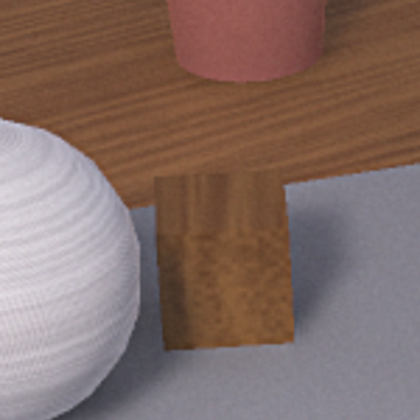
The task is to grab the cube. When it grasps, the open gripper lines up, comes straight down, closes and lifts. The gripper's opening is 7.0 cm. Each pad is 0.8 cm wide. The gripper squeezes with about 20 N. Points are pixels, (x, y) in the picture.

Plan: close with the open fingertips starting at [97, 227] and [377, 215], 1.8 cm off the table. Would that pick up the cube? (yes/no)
yes
